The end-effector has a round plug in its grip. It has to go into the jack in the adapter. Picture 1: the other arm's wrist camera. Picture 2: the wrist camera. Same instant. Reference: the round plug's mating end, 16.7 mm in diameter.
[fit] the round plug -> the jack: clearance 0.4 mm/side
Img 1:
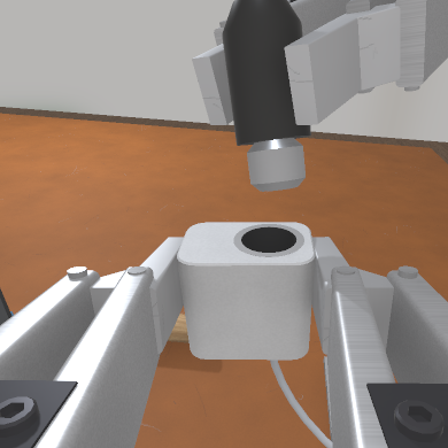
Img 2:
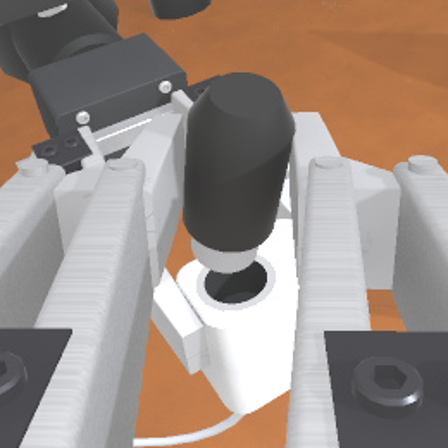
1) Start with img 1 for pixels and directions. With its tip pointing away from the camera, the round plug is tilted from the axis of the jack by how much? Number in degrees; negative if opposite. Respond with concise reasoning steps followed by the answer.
If it were straight, the round plug would be seen about 69° from end-on
It's seen about 86° from end-on
Its back end leans 86 - 69 = 17° further from the camera, so its tip points nearer to the camera
Final answer: -17
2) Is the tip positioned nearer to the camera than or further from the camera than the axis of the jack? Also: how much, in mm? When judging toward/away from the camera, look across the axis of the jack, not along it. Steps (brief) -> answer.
Img 1: tip at [279, 188], jack at [268, 239]
Img 2: tip at [224, 251], jack at [235, 279]
Let g be the gap along the axis, d the offset away from img 1's camera, and s the offset to the right in img 1
s ≈ 3.1 mm
In img 1 it looks 15.3 mm out along the axis: 0.89 g + 0.47 d - 0.01 s = 15.3
In img 2 it looks 7.5 mm out along the axis: 0.72 g - 0.65 d - 0.25 s = 7.5
Solving: g = 15.1 mm, d = 4.0 mm
Final answer: further, 4.0 mm
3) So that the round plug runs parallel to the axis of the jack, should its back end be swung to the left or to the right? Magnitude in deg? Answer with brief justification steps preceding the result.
Tip at [279, 188]
30 mm back along its center line: [267, 81]
If it were straight, that would be at [280, 79]
The difference has a component of 13.1 px to the left
At about 3.66 px/mm, that's 13.1 / 3.66 = 3.6 mm
Its back end leans asin(3.6 / 30) = 7° that way, so its tip points to the right
Final answer: right, 7 degrees
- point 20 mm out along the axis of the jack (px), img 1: [268, 177]
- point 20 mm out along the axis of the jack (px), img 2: [224, 223]
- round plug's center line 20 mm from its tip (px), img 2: [231, 198]
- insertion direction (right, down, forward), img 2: [0.15, 0.82, 0.55]
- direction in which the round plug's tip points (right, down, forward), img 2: [-0.10, 0.71, 0.70]
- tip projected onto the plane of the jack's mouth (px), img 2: [232, 293]
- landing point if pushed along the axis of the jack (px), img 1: [278, 233]
